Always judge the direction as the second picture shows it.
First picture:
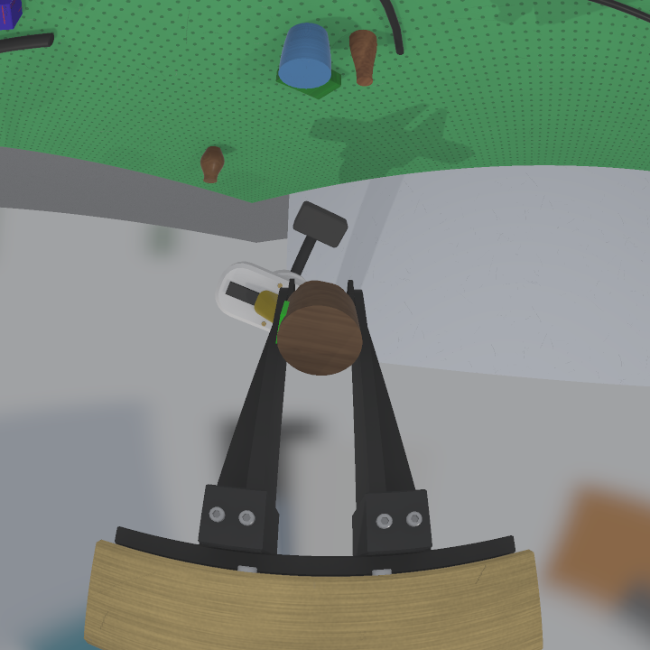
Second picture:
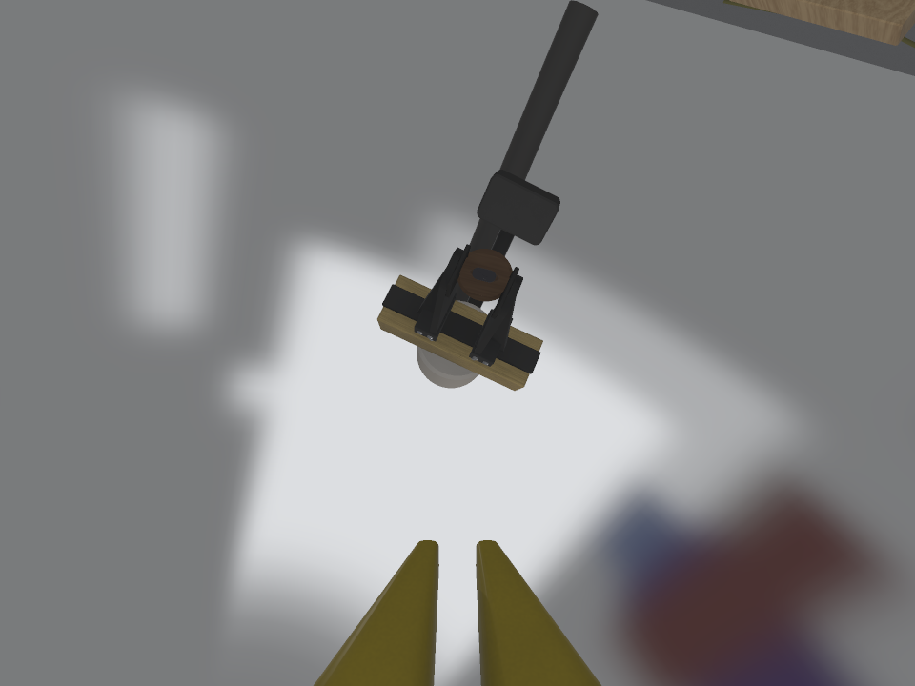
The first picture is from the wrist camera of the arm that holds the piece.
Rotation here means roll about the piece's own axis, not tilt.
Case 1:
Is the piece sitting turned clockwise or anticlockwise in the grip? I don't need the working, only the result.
anticlockwise

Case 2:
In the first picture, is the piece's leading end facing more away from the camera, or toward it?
away
